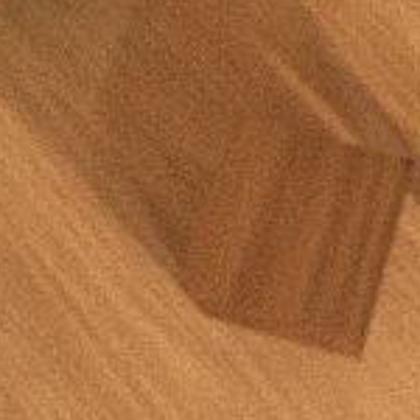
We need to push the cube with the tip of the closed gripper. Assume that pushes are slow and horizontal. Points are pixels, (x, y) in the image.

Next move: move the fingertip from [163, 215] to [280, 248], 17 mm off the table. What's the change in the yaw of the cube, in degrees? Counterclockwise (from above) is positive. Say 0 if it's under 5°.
0
